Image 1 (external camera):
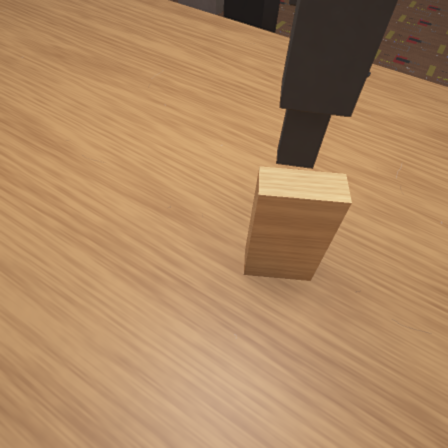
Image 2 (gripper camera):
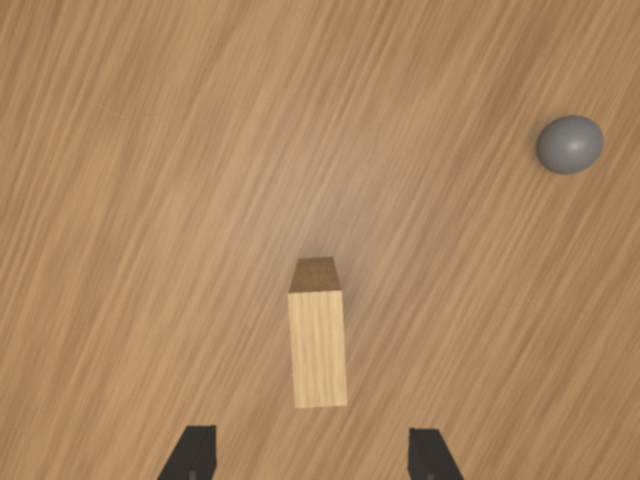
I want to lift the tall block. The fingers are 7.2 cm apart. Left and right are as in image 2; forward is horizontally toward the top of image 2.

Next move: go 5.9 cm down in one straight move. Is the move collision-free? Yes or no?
Yes
